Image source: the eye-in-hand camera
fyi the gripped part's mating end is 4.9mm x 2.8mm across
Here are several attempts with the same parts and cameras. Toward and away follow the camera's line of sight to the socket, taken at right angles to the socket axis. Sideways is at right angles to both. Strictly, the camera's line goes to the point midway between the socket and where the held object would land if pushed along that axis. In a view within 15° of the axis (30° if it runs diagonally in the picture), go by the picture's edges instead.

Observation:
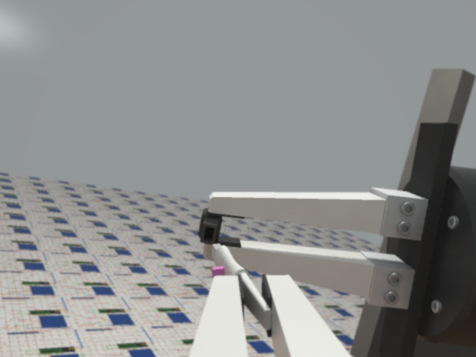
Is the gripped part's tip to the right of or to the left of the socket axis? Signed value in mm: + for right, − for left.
3.4

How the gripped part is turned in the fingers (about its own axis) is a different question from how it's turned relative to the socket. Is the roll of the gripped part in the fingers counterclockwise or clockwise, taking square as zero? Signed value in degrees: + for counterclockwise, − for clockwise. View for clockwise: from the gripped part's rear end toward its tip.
-1

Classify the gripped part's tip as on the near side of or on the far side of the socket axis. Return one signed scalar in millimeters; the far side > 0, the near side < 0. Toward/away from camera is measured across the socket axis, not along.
2.7

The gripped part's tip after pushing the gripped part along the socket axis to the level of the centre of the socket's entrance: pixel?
[216, 242]

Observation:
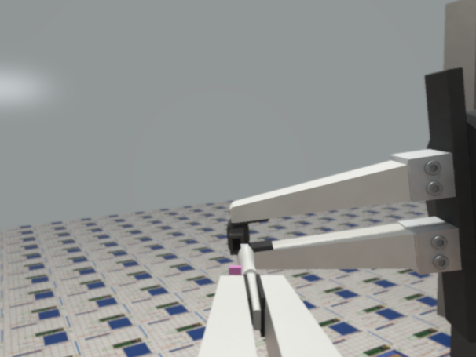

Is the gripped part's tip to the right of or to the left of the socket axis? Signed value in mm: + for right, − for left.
3.1

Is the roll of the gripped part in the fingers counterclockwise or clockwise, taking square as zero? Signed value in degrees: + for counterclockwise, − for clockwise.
0

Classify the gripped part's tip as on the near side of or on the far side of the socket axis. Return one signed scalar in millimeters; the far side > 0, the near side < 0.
-0.9

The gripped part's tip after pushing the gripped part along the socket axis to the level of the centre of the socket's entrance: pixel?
[244, 244]

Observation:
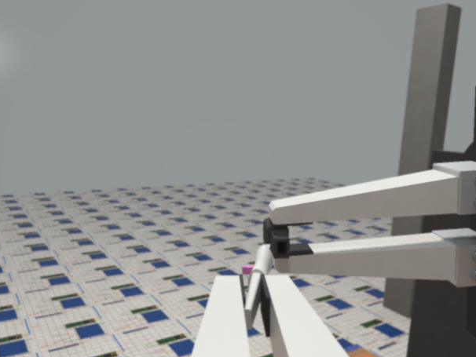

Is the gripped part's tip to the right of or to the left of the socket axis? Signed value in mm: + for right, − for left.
-5.4

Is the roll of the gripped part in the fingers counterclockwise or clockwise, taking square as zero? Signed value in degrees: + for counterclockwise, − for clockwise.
3

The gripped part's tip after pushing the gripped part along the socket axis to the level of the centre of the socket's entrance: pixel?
[266, 250]

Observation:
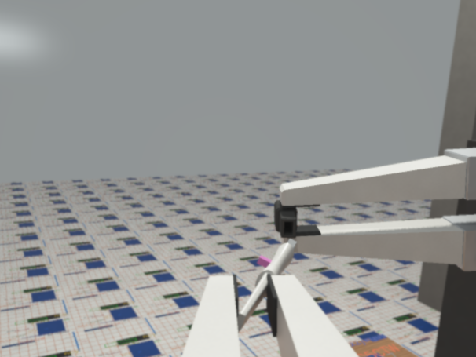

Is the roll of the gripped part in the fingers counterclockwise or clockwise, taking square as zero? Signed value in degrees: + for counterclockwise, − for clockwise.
-18

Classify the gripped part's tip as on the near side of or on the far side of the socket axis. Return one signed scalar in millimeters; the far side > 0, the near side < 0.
2.4

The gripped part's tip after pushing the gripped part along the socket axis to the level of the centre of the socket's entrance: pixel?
[288, 234]

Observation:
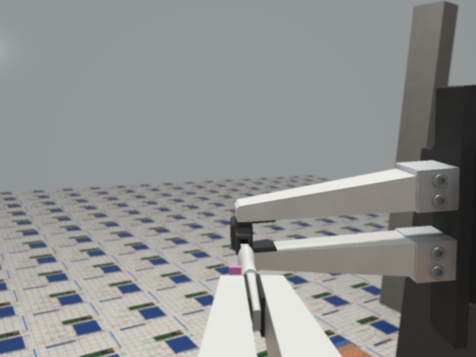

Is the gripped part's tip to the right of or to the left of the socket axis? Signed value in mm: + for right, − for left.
0.0

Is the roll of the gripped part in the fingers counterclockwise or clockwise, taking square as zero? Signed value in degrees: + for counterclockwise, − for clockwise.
0

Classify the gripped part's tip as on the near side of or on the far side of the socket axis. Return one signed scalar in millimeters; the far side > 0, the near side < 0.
0.0

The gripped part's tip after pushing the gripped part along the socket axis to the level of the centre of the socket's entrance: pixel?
[243, 245]

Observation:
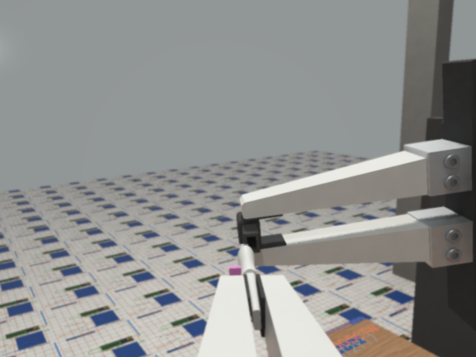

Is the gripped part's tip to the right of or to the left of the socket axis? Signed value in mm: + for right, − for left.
-3.1

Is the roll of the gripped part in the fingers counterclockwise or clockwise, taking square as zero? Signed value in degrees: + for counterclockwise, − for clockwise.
3

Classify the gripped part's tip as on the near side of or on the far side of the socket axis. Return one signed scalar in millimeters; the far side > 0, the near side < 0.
1.9

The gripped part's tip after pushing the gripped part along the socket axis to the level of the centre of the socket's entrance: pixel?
[244, 249]

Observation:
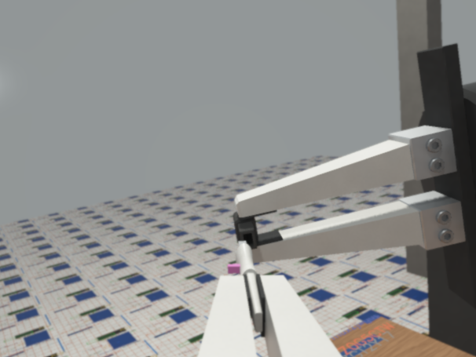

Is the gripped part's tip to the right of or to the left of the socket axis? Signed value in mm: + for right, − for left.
-2.9

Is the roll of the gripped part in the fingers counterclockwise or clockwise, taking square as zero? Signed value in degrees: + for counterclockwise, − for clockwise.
0

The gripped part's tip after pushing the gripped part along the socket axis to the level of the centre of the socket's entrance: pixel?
[241, 241]

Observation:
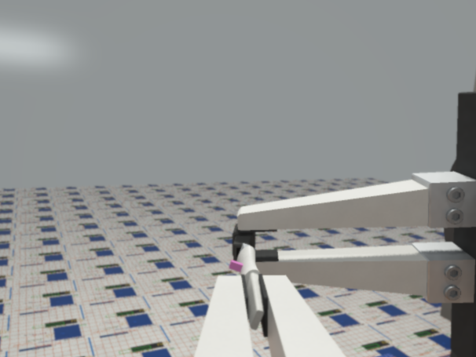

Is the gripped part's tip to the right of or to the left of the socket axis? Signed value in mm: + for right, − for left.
0.9

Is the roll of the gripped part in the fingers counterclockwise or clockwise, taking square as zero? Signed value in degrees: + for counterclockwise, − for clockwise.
-20

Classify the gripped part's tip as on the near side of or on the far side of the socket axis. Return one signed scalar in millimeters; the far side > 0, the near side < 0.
-2.8

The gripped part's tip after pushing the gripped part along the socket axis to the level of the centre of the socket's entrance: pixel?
[244, 248]
